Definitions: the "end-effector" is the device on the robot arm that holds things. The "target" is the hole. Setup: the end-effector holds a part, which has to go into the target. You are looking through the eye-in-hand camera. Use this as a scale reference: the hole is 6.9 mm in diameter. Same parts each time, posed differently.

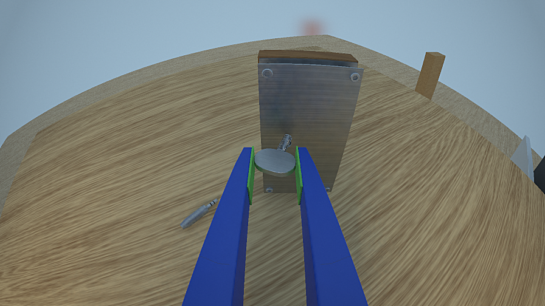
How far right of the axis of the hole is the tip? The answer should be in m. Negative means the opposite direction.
0.001
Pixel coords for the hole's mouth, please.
(286, 143)
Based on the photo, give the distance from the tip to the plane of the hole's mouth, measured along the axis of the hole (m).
0.004 m

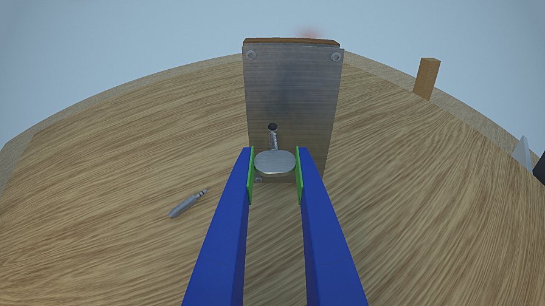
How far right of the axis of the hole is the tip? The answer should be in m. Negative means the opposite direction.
0.000
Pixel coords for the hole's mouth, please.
(272, 127)
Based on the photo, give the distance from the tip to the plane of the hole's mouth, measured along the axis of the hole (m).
0.012 m

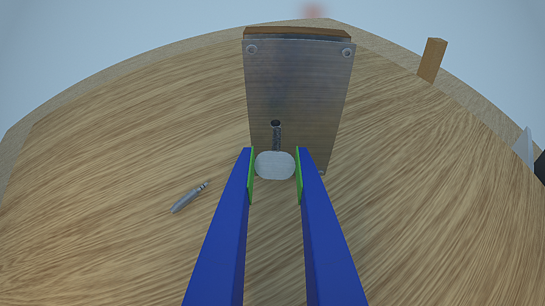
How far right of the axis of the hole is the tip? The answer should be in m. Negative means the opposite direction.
0.001
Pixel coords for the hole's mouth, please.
(275, 123)
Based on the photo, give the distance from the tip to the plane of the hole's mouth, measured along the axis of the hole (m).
0.009 m

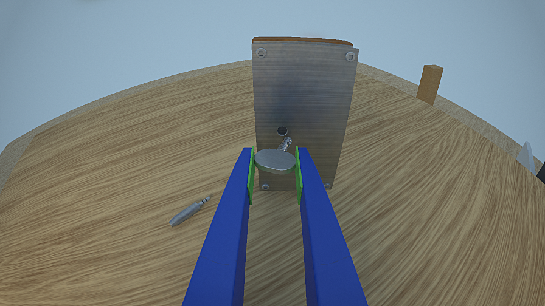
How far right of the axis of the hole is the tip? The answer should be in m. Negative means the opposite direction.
0.004
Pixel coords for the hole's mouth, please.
(282, 131)
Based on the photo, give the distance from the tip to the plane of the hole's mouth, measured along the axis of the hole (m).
0.003 m

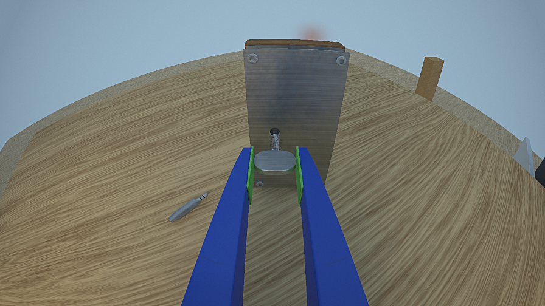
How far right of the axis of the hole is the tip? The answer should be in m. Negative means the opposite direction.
0.000
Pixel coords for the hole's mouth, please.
(274, 132)
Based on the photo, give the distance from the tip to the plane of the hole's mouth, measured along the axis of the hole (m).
0.006 m

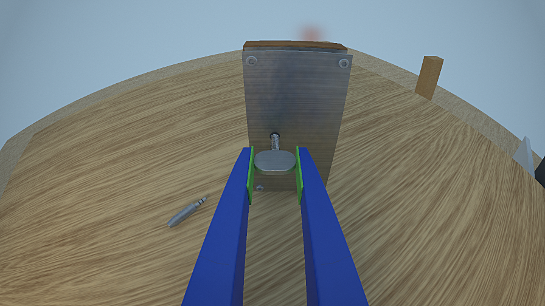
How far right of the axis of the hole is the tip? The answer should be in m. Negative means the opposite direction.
0.000
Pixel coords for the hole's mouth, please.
(274, 136)
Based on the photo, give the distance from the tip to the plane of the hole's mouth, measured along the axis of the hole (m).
0.001 m

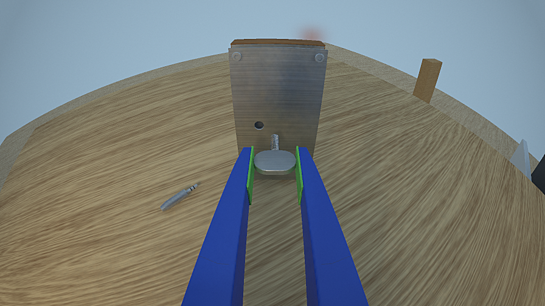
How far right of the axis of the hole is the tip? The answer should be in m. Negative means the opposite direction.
0.012
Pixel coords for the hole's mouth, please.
(259, 125)
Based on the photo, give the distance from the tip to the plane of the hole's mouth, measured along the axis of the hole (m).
0.017 m

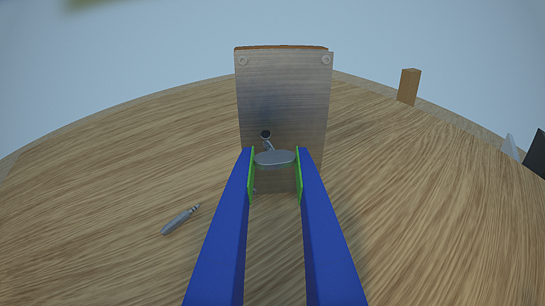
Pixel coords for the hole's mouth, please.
(265, 134)
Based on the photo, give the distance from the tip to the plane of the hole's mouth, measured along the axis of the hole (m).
0.007 m
